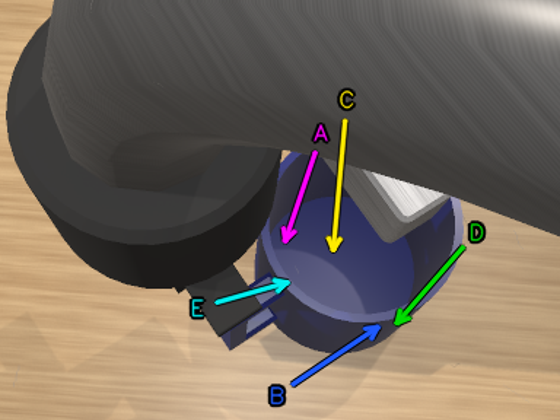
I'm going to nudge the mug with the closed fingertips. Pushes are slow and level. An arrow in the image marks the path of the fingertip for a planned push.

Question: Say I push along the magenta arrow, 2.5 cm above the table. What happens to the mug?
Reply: It slides, and turns counterclockwise by about 30° (seen from above).
